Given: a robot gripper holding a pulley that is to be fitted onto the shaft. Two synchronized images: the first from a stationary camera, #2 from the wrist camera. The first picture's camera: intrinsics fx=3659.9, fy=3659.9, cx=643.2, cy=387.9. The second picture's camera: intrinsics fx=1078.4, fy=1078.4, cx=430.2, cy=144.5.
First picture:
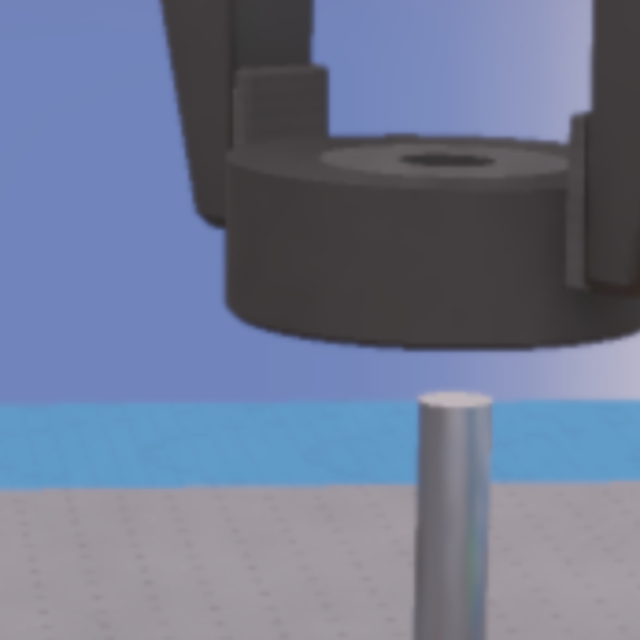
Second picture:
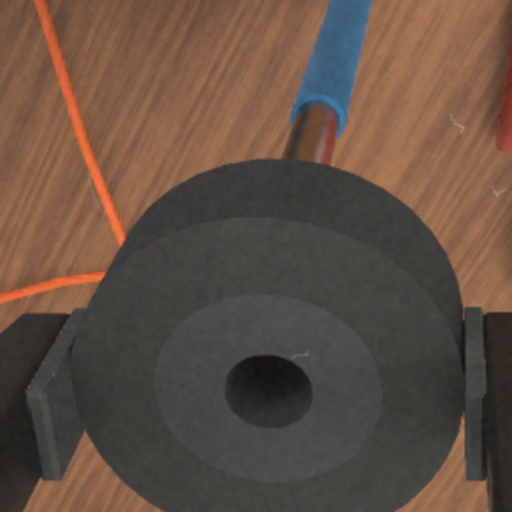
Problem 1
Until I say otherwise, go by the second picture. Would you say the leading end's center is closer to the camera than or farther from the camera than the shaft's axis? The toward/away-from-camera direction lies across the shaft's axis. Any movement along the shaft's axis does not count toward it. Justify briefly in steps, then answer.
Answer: The second picture: leading end at (287, 315), shaft at (281, 249)
The first picture: leading end at (442, 315), shaft at (455, 399)
Let g be the gap along the axis, d the offset away from the second picture's camera, and s the offset to the right in the second picture
s ≈ 2.7 mm
In the second picture it looks 7.0 mm out along the axis: 0.51 g + 0.86 d - 0.02 s = 7.0
In the first picture it looks 7.7 mm out along the axis: 0.98 g - 0.1 d - 0.17 s = 7.7
Solving: g = 8.6 mm, d = 3.1 mm
Answer: farther

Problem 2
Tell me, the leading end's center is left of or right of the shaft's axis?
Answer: right
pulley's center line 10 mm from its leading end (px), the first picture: (445, 206)
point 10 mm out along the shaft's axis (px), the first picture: (458, 293)
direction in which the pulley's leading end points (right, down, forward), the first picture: [-0.03, 0.98, 0.18]
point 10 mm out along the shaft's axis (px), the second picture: (268, 293)
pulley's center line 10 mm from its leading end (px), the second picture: (274, 367)
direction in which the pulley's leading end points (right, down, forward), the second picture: [0.01, -0.40, 0.92]
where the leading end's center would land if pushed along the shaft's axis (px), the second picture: (297, 276)
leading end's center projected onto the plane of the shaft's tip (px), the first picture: (440, 407)

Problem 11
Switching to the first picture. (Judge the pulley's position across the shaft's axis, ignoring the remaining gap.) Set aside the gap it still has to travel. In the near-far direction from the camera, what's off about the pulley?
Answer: It's too near the camera.
